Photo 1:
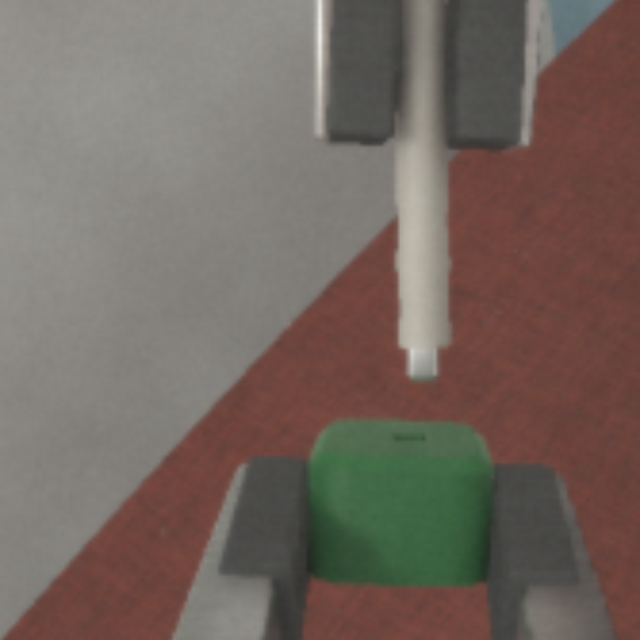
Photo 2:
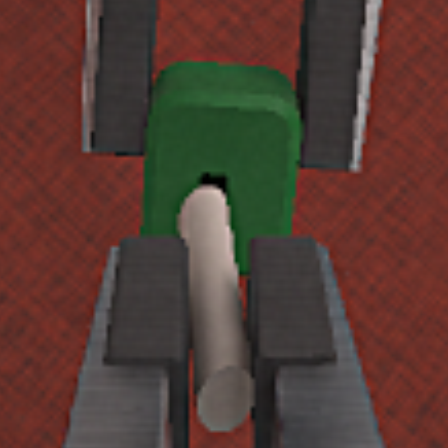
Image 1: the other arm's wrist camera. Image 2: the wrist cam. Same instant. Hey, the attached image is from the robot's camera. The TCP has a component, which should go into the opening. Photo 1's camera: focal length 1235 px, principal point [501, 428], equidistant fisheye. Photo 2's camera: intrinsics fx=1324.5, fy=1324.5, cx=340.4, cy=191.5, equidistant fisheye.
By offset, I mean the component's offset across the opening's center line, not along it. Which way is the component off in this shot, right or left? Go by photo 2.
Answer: It's off to the left.

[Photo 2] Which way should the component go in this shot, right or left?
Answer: It should go right.

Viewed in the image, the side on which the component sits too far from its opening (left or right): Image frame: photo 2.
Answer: Left

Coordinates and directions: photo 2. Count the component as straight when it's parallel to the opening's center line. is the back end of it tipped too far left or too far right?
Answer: right

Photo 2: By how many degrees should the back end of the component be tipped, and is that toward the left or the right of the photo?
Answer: 3°, toward the left.
